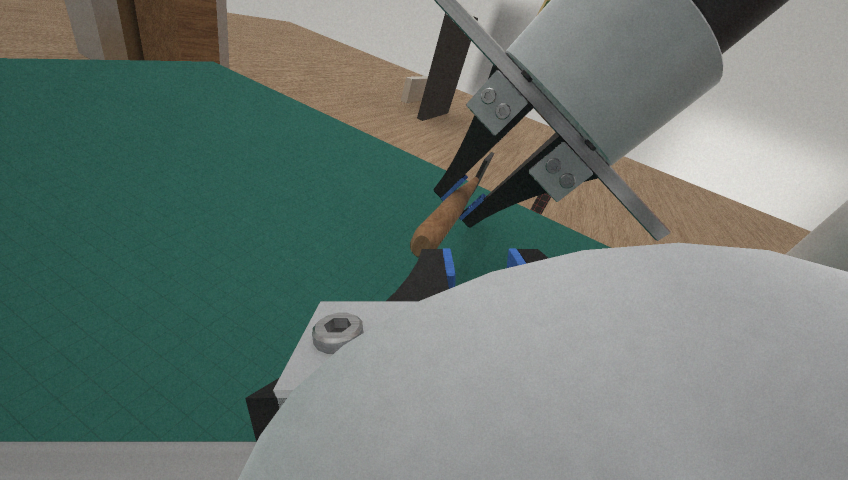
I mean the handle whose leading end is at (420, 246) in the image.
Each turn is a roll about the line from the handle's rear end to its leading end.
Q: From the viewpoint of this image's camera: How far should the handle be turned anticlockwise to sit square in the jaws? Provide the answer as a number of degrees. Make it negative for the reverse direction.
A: -20
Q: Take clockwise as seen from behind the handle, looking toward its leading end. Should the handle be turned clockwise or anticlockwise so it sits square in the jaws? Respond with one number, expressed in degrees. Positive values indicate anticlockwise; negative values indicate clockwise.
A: 20
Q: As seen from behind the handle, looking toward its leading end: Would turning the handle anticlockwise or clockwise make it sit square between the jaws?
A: anticlockwise
